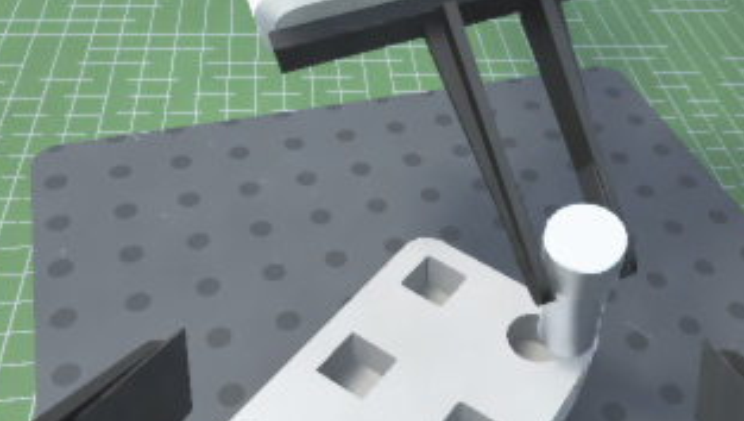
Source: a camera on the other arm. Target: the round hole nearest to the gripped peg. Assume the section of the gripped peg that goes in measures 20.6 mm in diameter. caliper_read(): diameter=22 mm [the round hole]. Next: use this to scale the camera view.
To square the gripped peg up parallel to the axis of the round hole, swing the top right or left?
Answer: right

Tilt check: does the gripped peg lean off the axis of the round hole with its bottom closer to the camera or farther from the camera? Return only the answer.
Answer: farther

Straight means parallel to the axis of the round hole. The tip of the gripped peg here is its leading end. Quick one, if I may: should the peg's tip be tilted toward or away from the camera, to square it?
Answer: Toward

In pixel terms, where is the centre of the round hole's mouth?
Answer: (536, 337)

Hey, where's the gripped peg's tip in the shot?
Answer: (567, 331)

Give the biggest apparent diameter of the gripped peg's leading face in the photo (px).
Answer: 58

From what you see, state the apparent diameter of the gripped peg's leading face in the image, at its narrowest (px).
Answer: 51

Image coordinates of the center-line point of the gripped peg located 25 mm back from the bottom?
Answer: (573, 296)

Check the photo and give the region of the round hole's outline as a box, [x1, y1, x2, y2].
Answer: [506, 313, 565, 362]

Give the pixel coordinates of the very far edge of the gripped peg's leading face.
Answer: (574, 306)

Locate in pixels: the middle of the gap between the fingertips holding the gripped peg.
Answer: (586, 290)

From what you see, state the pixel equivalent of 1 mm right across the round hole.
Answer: 2.7

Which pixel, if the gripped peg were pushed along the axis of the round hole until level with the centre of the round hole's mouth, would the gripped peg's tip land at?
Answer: (561, 347)

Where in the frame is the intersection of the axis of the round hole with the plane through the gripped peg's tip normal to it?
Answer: (541, 321)

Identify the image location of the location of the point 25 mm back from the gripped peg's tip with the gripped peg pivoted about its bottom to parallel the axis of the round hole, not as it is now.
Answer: (583, 286)
